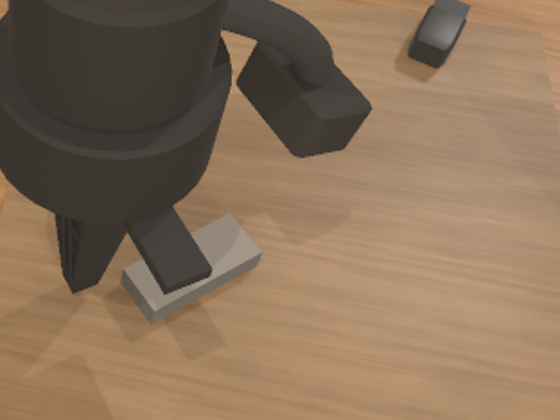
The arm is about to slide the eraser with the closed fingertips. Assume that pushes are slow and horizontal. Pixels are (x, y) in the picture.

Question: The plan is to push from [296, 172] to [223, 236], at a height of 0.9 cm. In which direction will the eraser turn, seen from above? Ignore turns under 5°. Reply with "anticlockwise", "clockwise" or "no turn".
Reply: no turn
